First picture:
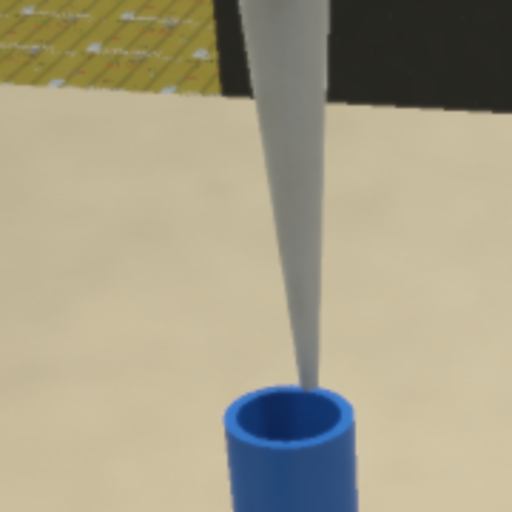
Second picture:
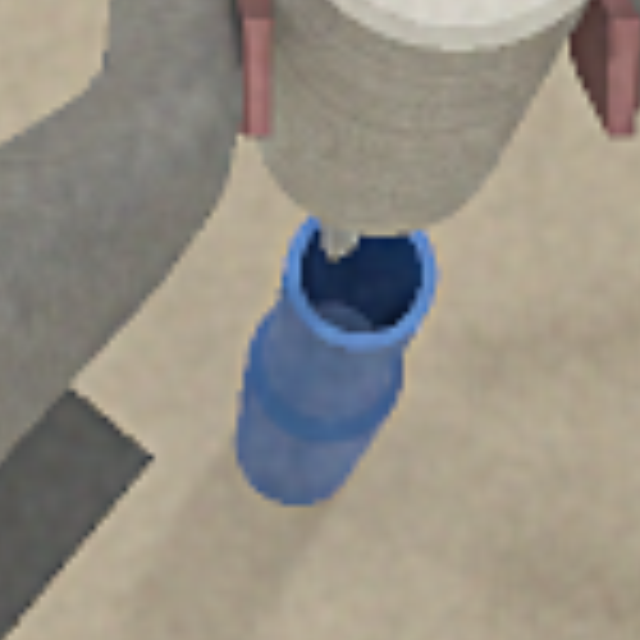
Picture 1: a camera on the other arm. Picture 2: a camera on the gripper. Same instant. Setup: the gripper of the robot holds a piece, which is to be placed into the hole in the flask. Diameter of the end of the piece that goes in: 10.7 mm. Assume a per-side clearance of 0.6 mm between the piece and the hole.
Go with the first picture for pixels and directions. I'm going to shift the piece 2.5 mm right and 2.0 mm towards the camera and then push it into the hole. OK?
No. That move goes the wrong way. Move the piece 2.5 mm left and 2.0 mm towards the camera. Then guide it straight in.
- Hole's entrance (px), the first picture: (289, 415)
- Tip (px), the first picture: (309, 386)
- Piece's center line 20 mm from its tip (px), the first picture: (297, 211)
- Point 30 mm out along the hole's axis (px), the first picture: (269, 145)
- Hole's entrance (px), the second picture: (361, 272)
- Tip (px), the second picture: (335, 247)
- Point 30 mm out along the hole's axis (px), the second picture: (385, 209)
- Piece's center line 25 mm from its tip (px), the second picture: (352, 193)
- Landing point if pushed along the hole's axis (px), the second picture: (334, 252)
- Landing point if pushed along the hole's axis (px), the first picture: (310, 405)
